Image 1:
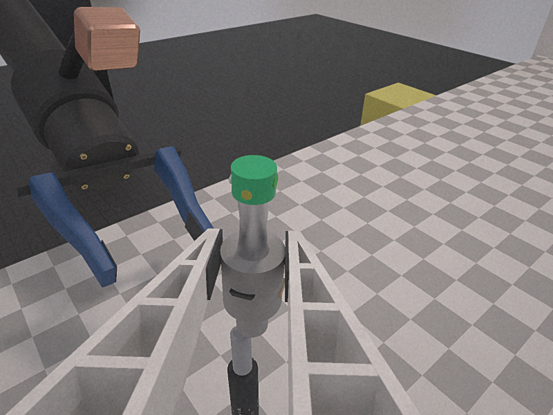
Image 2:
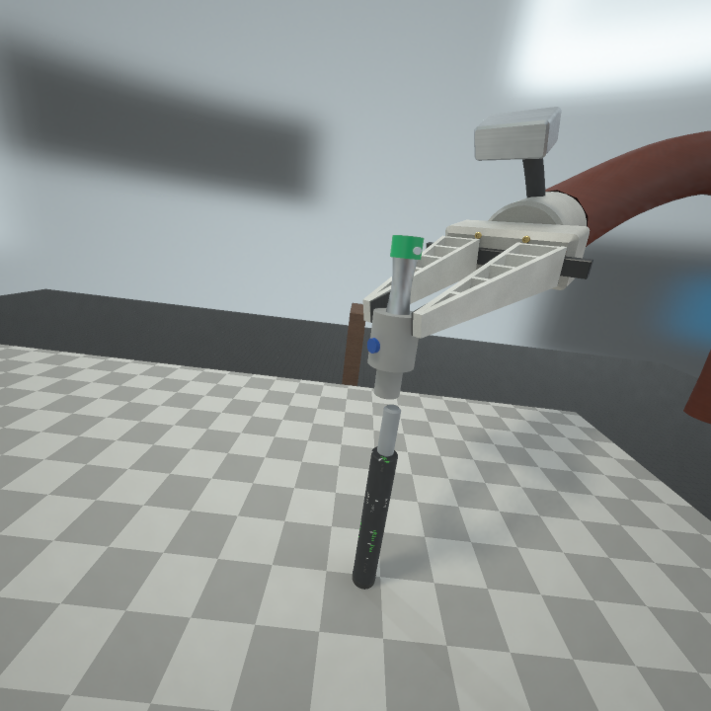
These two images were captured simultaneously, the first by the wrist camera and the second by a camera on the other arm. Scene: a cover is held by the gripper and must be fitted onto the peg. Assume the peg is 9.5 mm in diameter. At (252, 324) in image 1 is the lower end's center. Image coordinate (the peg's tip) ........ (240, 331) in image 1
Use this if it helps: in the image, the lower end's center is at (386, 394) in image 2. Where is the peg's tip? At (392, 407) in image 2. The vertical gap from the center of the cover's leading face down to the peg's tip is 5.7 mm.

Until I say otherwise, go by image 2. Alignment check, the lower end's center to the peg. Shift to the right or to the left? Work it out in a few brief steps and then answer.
Lower end at (386, 394), peg at (392, 407)
Gap along the axis ≈ 5.7 mm
Pushed straight on, it lands at (385, 403)
Its miss has a component of 8.4 px to the left
Scale that way ≈ 1.85 px/mm
Offset = 8.4 / 1.85 = 4.5 mm
Answer: Right
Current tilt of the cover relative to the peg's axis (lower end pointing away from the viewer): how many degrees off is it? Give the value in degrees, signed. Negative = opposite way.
-1
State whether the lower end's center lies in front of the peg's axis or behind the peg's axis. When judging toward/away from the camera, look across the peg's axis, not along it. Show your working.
Image 2: lower end at (386, 394), peg at (392, 407)
Image 1: lower end at (252, 324), peg at (240, 331)
Let g be the gap along the axis, d the offset away from image 2's camera, and s the offset to the right in image 2
s ≈ -4.5 mm
In image 2 it looks 6.4 mm out along the axis: 0.89 g + 0.45 d + 0.01 s = 6.4
In image 1 it looks 2.6 mm out along the axis: 0.59 g - 0.74 d - 0.33 s = 2.6
Solving: g = 5.7 mm, d = 3.0 mm
Answer: Behind
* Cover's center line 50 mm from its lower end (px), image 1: (253, 239)
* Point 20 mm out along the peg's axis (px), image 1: (238, 302)
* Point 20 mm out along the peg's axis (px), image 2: (398, 373)
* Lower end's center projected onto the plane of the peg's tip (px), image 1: (252, 332)
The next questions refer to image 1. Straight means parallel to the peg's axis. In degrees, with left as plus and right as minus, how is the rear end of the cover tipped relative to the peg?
-2°
